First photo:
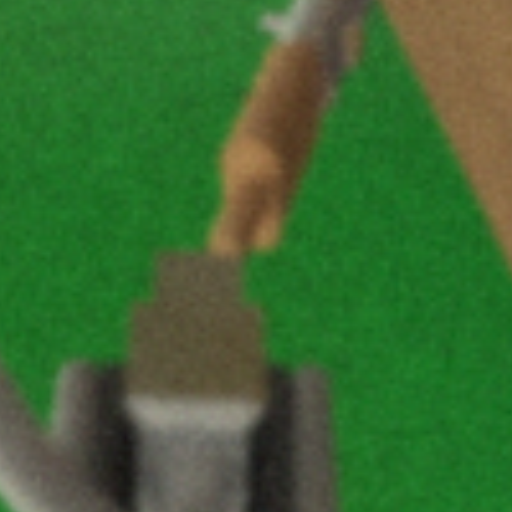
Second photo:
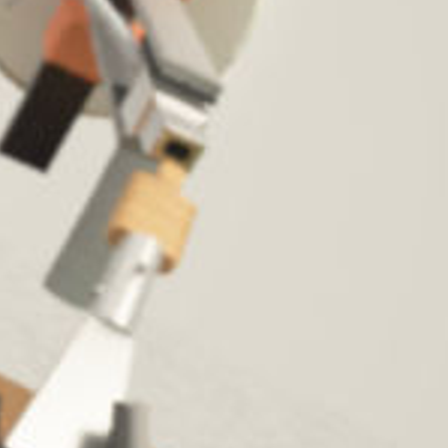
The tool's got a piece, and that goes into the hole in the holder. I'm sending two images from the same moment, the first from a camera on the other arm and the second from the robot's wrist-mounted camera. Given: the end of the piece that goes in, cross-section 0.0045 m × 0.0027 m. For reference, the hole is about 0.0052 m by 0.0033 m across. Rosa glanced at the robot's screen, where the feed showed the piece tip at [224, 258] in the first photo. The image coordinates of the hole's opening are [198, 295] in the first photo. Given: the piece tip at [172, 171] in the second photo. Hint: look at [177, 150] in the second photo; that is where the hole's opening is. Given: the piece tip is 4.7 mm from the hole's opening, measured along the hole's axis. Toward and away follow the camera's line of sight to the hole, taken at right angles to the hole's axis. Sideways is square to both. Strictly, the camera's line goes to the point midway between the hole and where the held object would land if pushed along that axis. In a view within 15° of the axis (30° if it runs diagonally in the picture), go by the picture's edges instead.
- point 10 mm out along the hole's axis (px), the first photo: [200, 231]
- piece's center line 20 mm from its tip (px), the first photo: [290, 105]
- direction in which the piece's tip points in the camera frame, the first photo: [-0.34, 0.55, -0.76]
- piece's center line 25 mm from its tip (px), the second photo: [136, 261]
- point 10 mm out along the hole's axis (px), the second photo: [186, 176]
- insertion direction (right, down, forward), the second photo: [0.01, -0.41, 0.91]
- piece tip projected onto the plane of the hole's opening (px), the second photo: [168, 159]
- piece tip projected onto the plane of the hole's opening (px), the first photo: [224, 289]
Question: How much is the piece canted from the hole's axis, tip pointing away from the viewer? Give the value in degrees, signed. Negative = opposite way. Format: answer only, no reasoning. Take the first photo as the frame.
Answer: 14
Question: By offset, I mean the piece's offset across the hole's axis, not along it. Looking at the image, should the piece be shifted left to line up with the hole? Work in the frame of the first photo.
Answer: Yes
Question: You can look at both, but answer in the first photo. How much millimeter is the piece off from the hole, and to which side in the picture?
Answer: 2.1 mm to the right
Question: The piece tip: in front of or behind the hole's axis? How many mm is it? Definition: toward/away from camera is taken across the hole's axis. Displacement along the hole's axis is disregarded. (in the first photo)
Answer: in front, 0.6 mm
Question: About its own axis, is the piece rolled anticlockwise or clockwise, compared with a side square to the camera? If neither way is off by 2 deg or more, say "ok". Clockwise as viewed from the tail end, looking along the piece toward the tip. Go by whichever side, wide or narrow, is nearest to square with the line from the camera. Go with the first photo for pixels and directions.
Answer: clockwise
